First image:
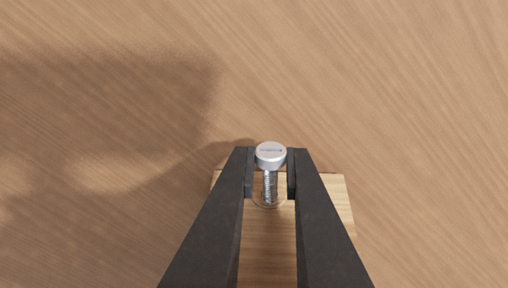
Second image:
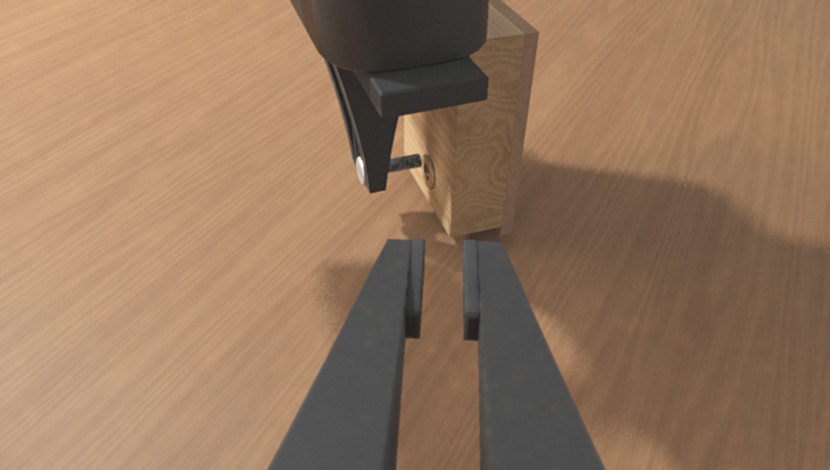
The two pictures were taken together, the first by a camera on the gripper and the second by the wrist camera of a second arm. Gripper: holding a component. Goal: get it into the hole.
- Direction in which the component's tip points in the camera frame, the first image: [0.01, 0.80, 0.60]
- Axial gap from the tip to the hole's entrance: 2 mm
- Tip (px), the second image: (419, 160)
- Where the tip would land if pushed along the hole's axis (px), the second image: (426, 159)
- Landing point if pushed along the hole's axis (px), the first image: (269, 204)
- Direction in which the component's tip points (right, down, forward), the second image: [0.94, -0.21, 0.26]
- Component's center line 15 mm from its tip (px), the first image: (270, 165)
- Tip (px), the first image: (269, 199)

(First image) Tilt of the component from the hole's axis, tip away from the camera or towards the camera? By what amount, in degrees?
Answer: 0°
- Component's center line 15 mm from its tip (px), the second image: (377, 168)
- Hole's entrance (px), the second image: (426, 171)
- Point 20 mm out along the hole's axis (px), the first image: (270, 148)

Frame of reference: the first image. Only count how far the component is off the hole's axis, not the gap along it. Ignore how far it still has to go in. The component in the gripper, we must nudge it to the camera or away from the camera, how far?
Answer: Away from the camera, 5 mm.

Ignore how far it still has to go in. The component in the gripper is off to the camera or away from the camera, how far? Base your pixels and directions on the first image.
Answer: To the camera, 5 mm.

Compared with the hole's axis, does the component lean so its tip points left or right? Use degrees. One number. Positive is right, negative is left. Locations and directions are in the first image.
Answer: 0

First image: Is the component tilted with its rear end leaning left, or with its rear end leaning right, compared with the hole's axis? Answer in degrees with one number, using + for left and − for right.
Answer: 0
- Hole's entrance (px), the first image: (269, 194)
